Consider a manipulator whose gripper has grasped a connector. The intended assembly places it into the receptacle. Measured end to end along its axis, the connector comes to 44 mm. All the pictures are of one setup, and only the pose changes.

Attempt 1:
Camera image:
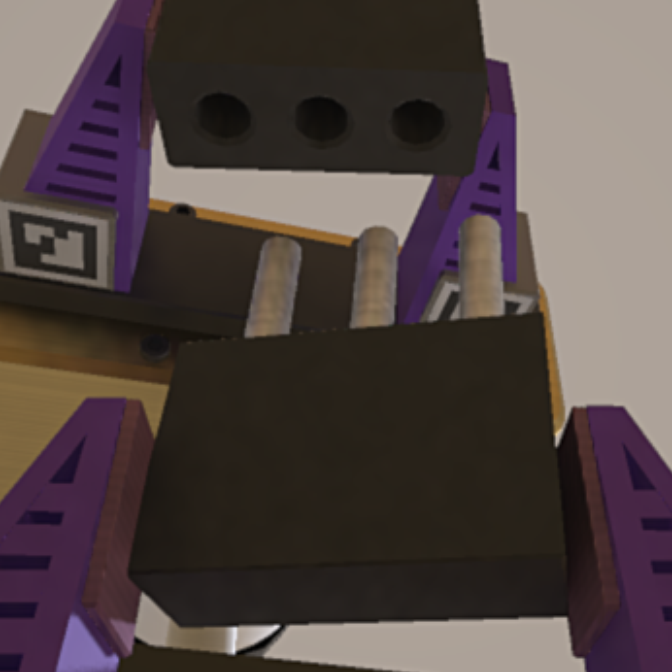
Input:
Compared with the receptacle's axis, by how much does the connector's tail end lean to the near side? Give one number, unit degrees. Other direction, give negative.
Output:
+2
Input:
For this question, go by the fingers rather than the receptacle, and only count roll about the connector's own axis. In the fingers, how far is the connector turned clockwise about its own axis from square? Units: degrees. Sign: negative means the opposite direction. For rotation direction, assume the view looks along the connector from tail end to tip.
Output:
-13
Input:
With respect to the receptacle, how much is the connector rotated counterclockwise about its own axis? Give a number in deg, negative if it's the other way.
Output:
+13
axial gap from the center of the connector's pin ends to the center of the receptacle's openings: 14.2 mm

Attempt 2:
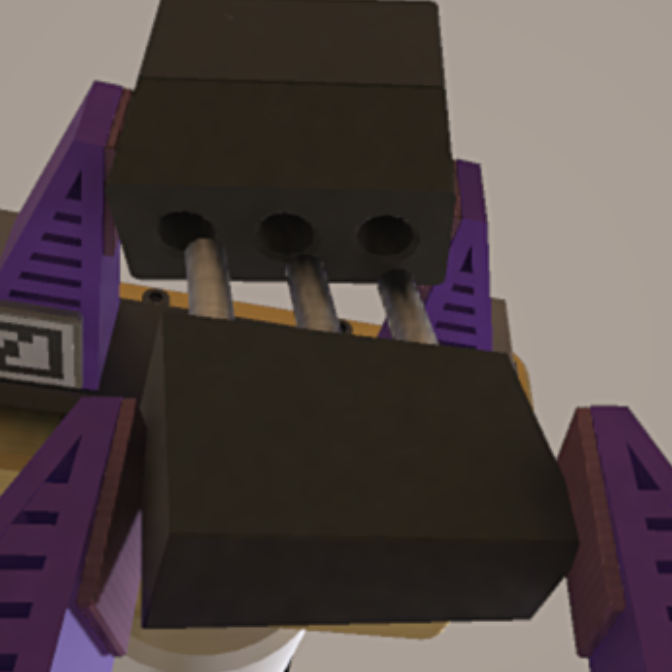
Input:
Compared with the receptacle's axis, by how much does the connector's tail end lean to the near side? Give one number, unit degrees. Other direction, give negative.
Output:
+10
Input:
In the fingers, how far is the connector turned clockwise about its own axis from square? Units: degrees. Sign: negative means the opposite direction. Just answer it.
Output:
+18
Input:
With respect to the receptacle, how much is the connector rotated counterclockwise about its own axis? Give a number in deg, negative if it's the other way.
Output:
-19
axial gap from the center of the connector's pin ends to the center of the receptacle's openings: 2.4 mm

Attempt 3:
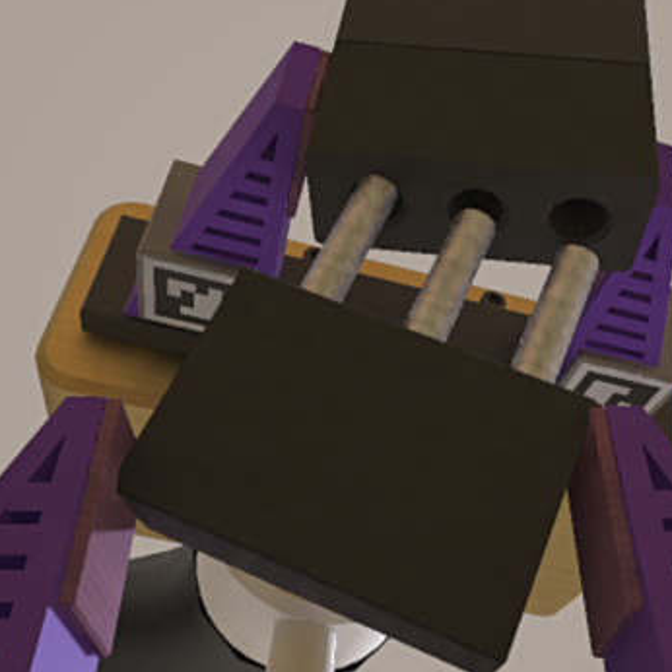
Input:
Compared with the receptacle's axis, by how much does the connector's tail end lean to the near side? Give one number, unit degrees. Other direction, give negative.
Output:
-7
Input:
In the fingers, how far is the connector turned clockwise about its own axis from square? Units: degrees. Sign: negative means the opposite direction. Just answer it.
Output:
-2
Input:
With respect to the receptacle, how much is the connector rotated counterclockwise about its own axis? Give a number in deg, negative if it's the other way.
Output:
-2
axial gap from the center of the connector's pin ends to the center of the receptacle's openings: 4.2 mm

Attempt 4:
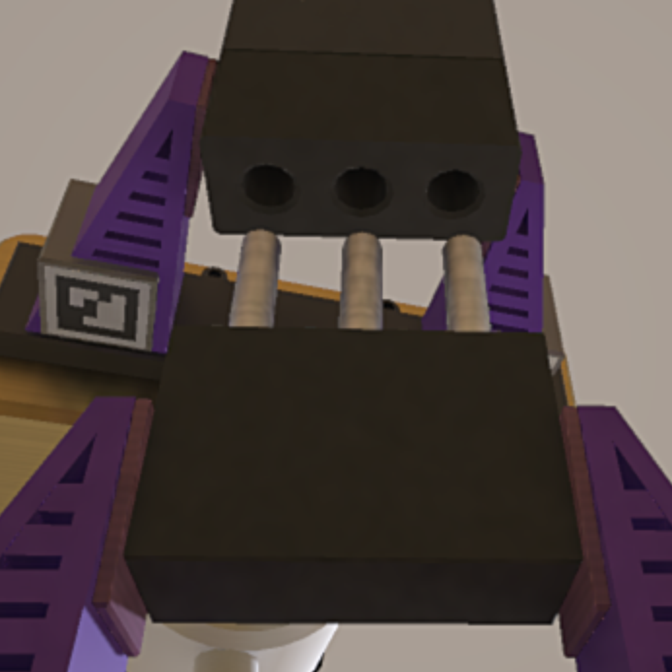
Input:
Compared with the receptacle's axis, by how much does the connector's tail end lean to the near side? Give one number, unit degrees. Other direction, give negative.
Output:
0
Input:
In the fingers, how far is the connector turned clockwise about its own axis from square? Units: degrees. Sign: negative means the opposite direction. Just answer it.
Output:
0
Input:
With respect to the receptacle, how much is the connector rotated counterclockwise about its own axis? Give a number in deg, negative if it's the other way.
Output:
0
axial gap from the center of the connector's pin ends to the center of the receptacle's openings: 11.4 mm

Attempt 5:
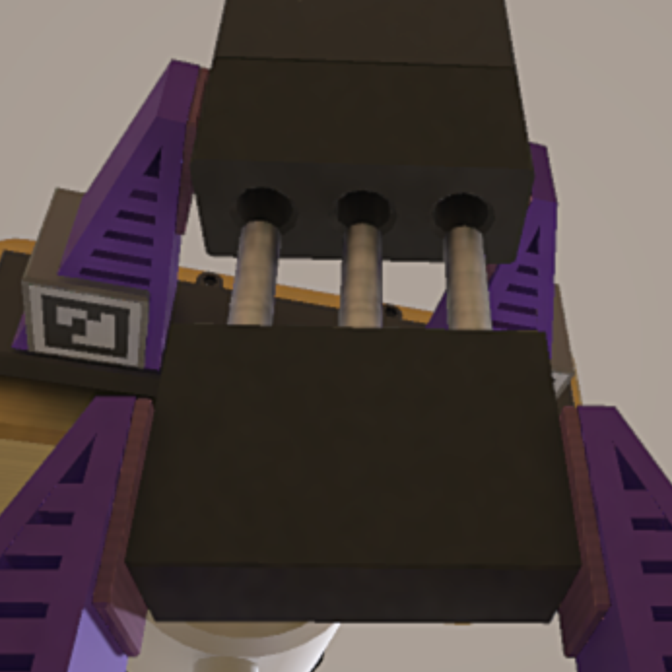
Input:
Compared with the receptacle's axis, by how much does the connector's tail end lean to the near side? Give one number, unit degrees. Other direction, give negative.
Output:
0
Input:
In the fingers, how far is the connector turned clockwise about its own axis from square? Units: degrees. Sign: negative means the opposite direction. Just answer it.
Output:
0
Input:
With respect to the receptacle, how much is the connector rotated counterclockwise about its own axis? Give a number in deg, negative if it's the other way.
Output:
0
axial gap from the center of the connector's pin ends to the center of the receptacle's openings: 4.0 mm

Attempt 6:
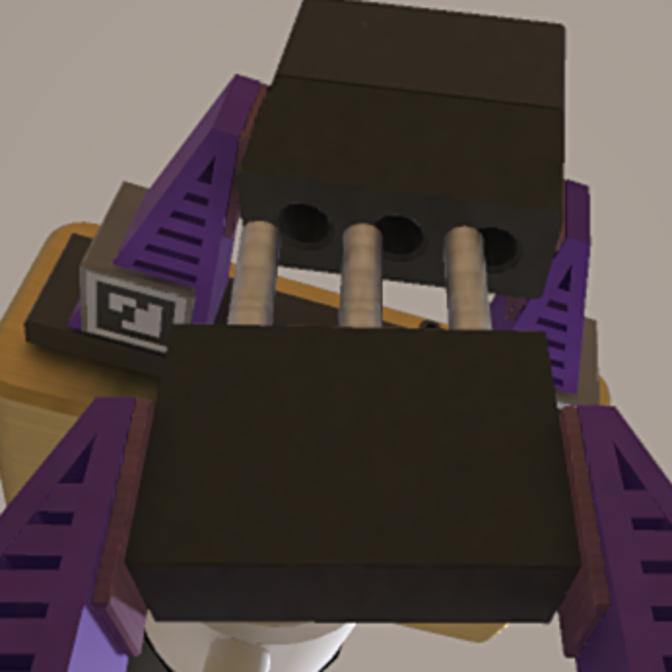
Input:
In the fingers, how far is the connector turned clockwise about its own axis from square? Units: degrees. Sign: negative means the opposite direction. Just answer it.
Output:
0
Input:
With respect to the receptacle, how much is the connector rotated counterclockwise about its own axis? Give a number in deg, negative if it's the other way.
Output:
0
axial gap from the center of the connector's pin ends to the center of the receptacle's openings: 5.1 mm

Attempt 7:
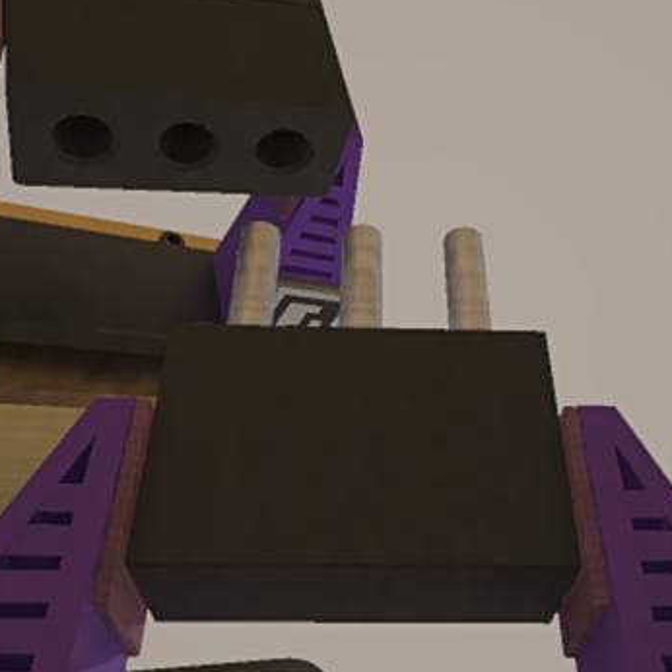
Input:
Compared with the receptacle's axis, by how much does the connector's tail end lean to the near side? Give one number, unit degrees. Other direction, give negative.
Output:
+8
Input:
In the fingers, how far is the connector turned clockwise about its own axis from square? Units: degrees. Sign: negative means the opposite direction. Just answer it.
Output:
0
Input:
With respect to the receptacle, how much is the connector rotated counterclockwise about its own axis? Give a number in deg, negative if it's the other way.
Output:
+15
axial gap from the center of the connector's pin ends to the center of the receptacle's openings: 16.4 mm

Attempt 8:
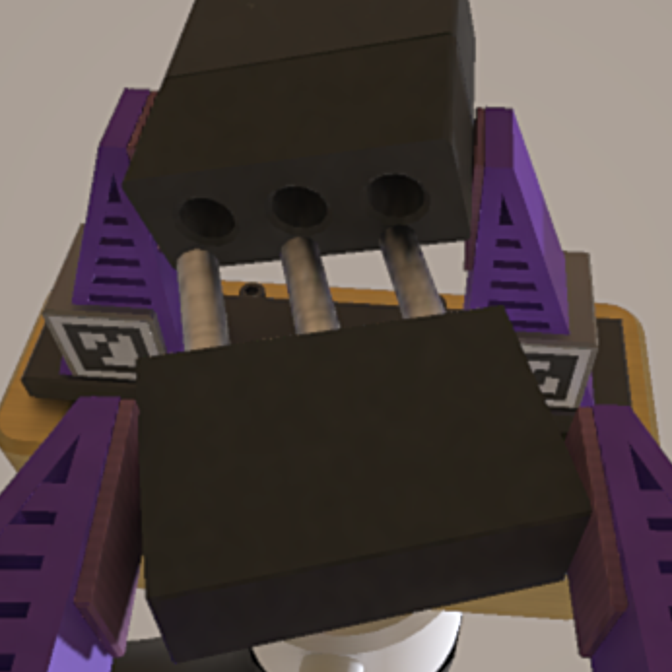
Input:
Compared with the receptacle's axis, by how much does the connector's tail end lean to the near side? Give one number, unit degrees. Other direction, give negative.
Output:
+8
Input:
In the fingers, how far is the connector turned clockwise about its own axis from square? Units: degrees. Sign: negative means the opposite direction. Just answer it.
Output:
0
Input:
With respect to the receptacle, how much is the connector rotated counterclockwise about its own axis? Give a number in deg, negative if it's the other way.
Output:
-15
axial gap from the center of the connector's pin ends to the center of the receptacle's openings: 4.4 mm
